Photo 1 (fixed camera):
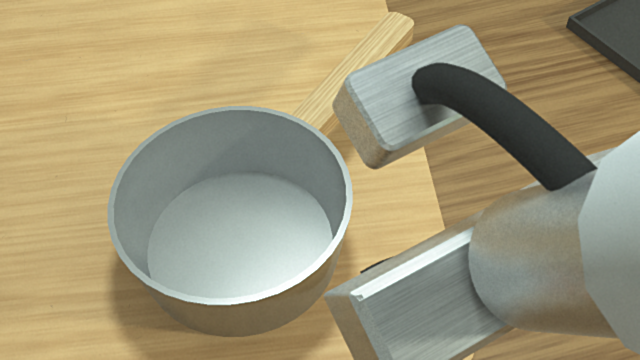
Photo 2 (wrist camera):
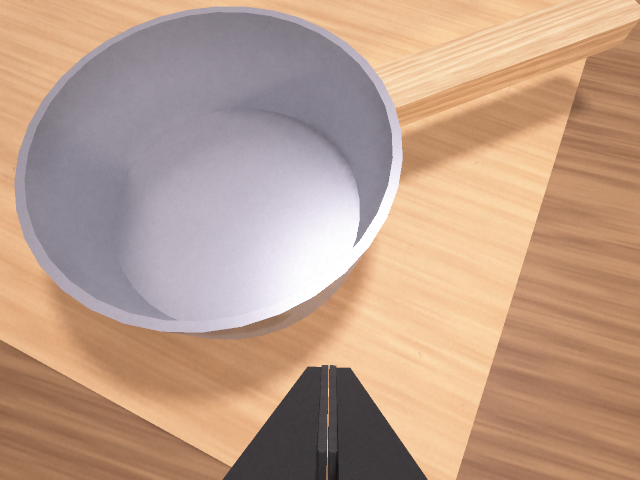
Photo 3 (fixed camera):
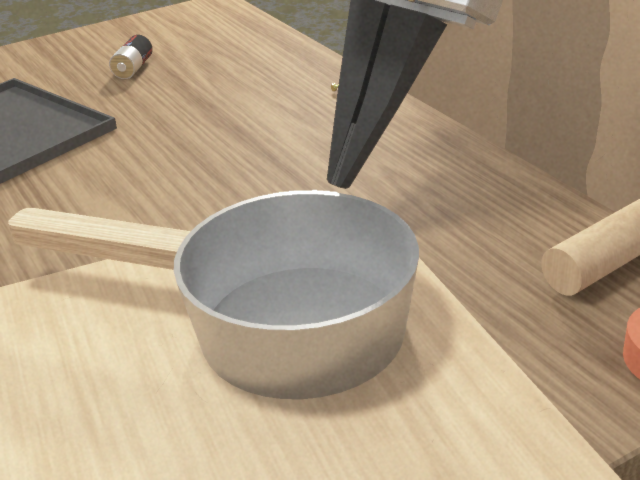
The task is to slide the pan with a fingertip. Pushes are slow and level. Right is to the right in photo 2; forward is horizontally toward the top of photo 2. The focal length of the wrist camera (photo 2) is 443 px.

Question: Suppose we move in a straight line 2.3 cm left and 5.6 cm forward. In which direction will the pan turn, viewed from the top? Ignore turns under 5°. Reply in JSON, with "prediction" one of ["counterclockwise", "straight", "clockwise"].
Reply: {"prediction": "straight"}

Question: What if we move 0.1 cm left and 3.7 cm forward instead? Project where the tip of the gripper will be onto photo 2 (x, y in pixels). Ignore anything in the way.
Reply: (324, 264)

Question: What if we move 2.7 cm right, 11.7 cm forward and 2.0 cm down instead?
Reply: (385, 114)

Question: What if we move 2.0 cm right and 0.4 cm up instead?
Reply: (394, 377)

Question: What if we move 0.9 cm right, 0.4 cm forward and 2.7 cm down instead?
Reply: (351, 374)
